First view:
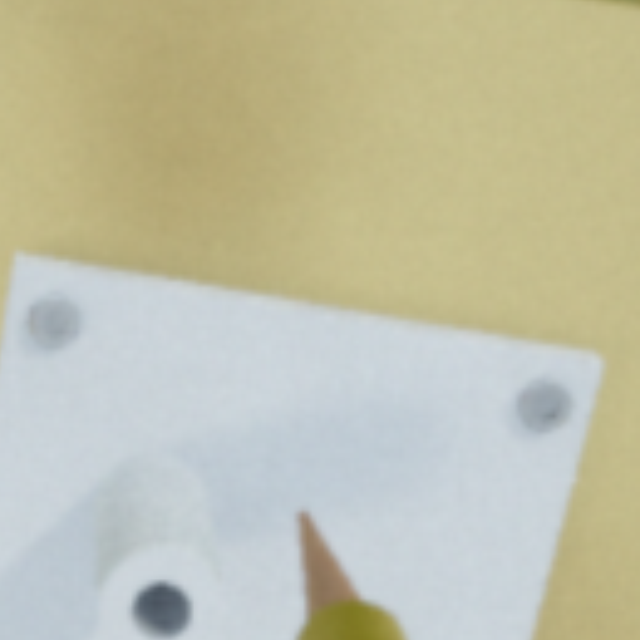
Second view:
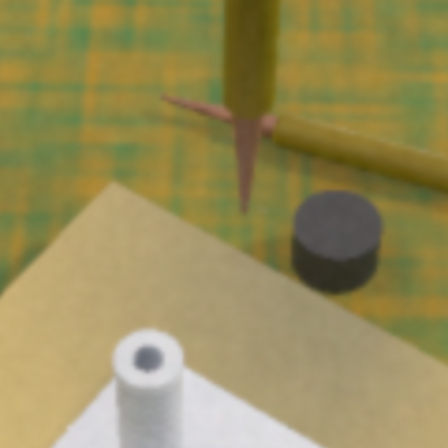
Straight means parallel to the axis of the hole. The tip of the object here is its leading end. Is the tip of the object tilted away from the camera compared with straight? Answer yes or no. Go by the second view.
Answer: yes

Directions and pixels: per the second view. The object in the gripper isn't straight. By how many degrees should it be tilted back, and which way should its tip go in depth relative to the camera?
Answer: 4°, tip toward the camera

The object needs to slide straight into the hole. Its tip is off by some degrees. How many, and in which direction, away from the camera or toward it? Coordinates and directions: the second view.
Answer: 4 degrees, away from the camera.

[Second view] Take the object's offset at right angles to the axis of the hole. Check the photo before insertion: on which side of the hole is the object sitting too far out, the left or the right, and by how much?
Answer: The right, 17.5 mm

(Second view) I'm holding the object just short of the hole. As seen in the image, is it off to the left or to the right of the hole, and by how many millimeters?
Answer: To the right, 17.5 mm

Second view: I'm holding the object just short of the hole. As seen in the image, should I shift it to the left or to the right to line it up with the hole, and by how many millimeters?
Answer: To the left, 17.5 mm

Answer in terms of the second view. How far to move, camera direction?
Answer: 11.1 mm toward the camera.

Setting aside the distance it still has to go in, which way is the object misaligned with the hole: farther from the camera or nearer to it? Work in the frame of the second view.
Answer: Farther

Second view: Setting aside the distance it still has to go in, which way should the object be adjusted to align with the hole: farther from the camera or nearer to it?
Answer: Nearer
